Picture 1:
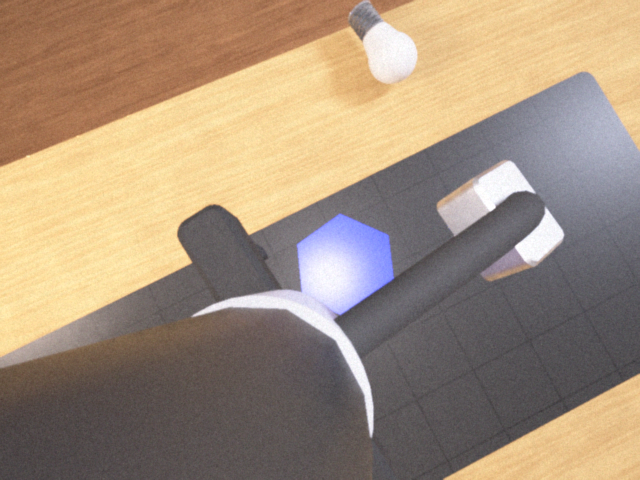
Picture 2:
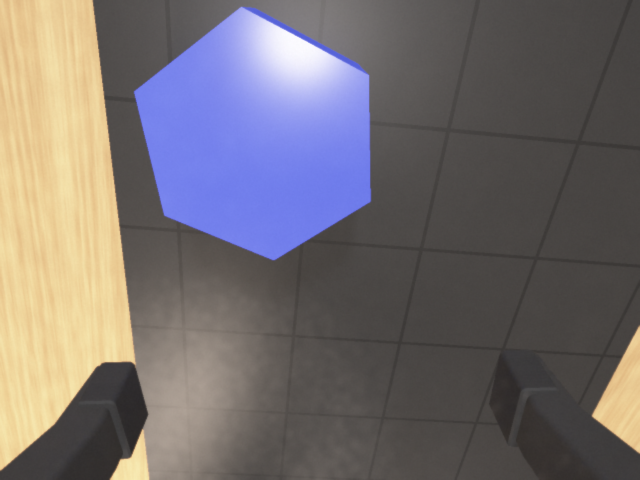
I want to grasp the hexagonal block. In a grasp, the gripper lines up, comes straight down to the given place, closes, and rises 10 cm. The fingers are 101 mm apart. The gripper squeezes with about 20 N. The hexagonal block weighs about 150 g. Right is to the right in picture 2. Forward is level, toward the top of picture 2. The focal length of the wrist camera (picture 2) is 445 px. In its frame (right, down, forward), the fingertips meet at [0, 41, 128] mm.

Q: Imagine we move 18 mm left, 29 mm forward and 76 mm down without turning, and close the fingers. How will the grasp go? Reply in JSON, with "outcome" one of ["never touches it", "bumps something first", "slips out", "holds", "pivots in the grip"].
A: {"outcome": "holds"}

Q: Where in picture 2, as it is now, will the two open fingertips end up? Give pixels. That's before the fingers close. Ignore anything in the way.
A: [147, 198] and [394, 192]

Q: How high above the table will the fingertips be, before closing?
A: 12 mm
